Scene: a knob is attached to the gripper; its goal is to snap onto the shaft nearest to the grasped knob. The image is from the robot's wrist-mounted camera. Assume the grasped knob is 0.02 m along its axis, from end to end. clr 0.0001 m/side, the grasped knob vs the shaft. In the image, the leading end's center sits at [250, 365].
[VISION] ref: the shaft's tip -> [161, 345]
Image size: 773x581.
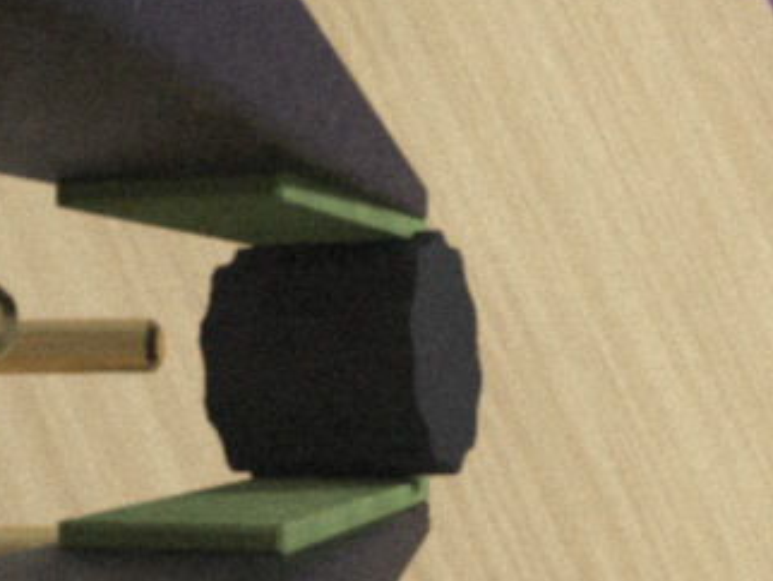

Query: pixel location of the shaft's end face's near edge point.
[157, 345]

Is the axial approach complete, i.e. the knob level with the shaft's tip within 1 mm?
no

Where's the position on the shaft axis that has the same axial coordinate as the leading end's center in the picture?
[246, 344]

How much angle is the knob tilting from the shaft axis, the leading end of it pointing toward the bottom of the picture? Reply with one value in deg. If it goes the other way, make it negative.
3

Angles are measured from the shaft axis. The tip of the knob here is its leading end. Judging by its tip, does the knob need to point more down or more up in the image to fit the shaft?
up

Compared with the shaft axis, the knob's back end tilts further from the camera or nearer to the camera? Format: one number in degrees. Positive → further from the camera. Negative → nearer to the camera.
-13

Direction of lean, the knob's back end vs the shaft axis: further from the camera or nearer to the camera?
nearer

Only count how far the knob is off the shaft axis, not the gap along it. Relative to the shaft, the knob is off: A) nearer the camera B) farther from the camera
B
